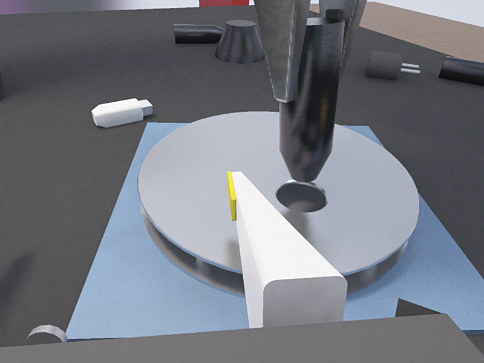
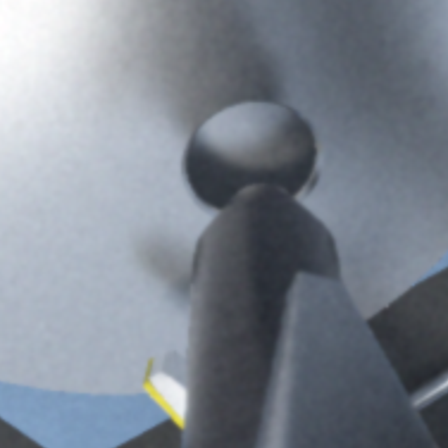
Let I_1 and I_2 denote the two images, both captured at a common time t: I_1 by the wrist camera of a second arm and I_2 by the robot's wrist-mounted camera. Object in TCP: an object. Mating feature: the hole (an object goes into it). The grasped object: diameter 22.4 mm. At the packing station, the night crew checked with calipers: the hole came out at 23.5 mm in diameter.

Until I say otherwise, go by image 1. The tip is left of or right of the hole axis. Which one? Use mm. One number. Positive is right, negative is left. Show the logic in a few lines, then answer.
Tip at (303, 175), hole at (301, 194)
Gap along the axis ≈ 12.2 mm
Pushed straight in, it lands at (299, 196)
Its miss has a component of 1.3 px left
Scale that way ≈ 2.16 px/mm
Offset = 1.3 / 2.16 = 0.6 mm
So: -0.6
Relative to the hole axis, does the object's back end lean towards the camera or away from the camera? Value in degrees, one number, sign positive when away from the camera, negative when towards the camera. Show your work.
If it were straight, the object would be seen about 56° from end-on
It's seen about 61° from end-on
Its back end leans 61 - 56 = 5° away from the camera, so its tip points towards the camera
So: 5
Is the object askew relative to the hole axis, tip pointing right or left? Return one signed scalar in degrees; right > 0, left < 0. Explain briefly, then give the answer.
Tip at (303, 175)
50 mm back along its center line: (310, 58)
If it were straight, that would be at (323, 62)
The difference has a component of 14.4 px left
At about 2.76 px/mm, that's 14.4 / 2.76 = 5.2 mm
Its back end leans asin(5.2 / 50) = 6° that way, so its tip points right
So: 6
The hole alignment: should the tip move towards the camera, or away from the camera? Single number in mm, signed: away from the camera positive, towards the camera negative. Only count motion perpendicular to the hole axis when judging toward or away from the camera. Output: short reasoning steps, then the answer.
Image 1: tip at (303, 175), hole at (301, 194)
Image 2: tip at (262, 215), hole at (252, 166)
Let g be the gap along the axis, d the offset away from image 1's camera, and s the offset to the right in image 1
s ≈ -0.6 mm
In image 1 it looks 8.7 mm out along the axis: 0.8 g + 0.6 d = 8.7
In image 2 it looks 8.1 mm out along the axis: 0.55 g - 0.84 d - 0.04 s = 8.1
Solving: g = 12.1 mm, d = -1.7 mm
So: 1.7
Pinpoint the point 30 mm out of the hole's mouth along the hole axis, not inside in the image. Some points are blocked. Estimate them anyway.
(311, 138)
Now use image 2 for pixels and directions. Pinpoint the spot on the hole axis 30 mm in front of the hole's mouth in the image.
(281, 274)
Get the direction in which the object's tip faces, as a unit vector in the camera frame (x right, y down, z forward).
[-0.01, -0.65, 0.76]
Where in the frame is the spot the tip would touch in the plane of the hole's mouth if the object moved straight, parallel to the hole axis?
(252, 175)
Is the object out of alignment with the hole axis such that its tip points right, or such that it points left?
Right
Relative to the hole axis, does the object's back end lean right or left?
Left
